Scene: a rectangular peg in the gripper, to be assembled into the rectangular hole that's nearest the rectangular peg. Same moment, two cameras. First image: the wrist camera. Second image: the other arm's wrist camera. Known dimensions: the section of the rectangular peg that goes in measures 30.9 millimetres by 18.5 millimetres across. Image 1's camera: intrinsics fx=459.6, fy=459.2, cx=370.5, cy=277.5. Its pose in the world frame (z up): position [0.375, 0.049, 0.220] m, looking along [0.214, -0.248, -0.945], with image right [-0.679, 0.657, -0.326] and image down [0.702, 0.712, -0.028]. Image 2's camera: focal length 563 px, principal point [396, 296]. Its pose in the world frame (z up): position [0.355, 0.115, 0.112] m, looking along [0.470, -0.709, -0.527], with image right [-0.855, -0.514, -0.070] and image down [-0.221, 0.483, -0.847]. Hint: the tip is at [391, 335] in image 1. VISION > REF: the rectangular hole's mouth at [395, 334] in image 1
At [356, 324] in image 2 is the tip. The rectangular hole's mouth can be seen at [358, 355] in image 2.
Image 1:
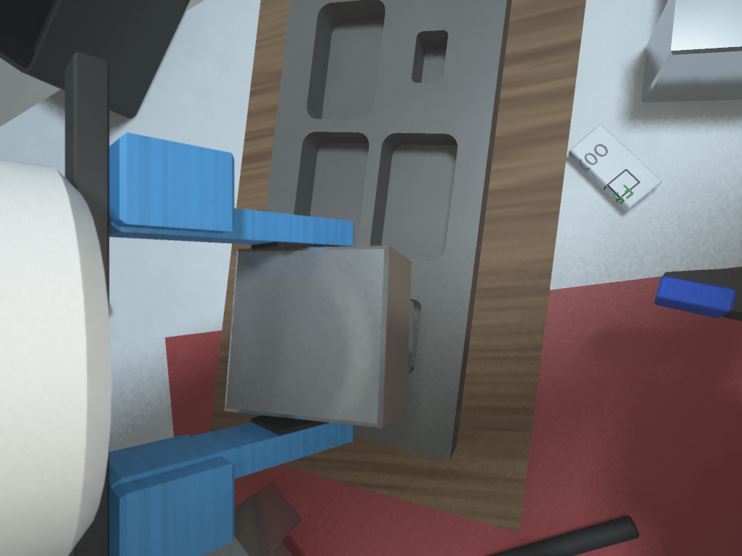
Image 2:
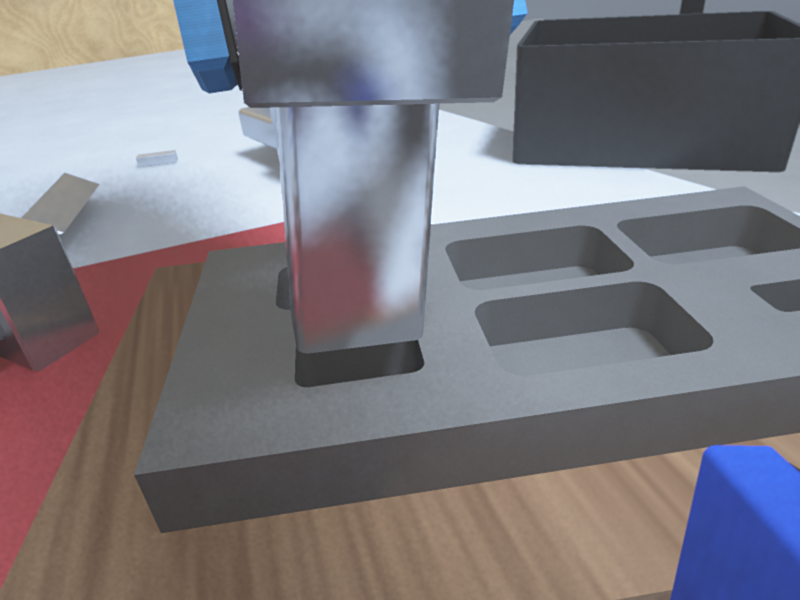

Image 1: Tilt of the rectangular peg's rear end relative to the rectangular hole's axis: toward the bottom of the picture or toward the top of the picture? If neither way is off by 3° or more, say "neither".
up
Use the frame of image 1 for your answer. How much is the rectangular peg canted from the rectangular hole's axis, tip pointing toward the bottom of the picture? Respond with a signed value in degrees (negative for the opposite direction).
5
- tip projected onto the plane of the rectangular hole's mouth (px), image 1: [397, 333]
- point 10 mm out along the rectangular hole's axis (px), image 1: [389, 336]
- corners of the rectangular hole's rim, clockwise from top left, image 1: [378, 294], [422, 300], [413, 374], [369, 366]
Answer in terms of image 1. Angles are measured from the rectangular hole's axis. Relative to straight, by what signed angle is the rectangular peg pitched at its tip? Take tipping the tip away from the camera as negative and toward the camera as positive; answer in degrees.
-3°
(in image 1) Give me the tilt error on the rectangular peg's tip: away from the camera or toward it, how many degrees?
Away from the camera, 3°
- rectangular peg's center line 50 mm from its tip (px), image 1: [349, 333]
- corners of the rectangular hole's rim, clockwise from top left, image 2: [295, 340], [414, 324], [427, 370], [294, 389]
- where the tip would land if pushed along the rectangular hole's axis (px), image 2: [360, 356]
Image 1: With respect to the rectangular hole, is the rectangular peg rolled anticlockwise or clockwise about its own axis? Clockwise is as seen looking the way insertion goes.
anticlockwise
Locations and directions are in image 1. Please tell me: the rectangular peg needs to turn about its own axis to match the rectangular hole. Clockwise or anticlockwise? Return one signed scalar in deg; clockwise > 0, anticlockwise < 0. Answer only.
7
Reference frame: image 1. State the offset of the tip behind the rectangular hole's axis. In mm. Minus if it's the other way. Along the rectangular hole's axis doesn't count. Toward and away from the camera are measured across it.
-1
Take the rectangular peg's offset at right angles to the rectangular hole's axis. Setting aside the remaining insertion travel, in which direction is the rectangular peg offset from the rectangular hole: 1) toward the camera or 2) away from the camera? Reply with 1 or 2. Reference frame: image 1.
1
